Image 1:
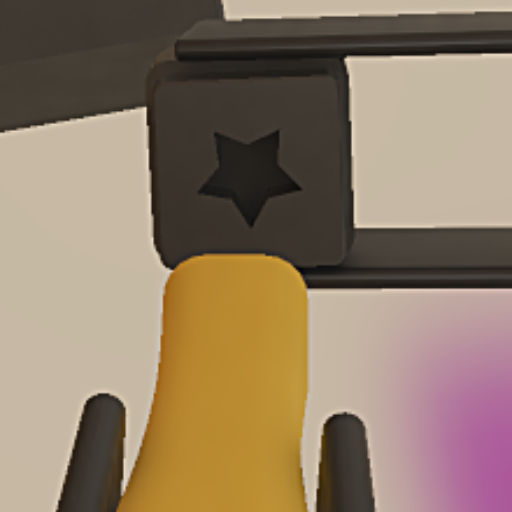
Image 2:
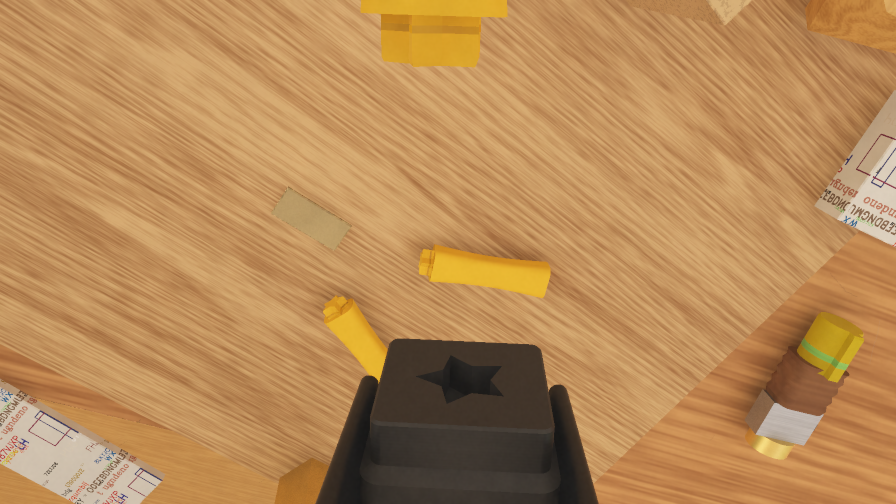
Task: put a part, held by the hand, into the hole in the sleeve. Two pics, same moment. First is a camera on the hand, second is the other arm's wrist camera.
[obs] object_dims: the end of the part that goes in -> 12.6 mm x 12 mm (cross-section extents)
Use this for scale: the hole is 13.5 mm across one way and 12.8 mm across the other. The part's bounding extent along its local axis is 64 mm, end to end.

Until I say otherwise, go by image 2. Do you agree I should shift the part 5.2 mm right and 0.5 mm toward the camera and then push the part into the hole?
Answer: Yes. It's already straight, so go ahead.
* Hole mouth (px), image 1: (248, 174)
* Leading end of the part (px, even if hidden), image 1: (237, 324)
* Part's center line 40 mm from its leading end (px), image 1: (221, 495)
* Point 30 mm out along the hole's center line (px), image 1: (242, 235)
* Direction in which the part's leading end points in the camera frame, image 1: [0.06, -0.14, 0.99]
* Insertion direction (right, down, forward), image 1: [0.06, -0.14, 0.99]
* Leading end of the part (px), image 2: (434, 63)
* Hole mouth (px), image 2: (463, 378)
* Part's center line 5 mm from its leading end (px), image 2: (435, 20)
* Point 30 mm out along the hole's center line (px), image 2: (472, 178)
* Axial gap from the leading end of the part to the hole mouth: 44.3 mm
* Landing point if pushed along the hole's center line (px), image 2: (428, 375)
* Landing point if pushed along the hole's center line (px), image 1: (247, 215)
